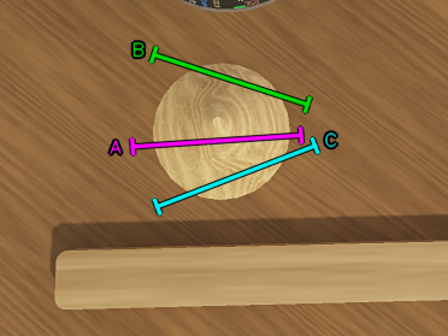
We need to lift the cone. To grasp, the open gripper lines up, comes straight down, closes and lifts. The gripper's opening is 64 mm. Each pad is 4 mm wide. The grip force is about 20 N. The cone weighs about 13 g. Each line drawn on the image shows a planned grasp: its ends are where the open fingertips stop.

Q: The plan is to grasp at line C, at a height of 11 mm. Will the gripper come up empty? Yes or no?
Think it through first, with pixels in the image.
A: Open fingertips: (157, 206) and (315, 145)
Way in: clear.
Between the pads: nothing. They close 2 mm short of it.
Answer: Yes
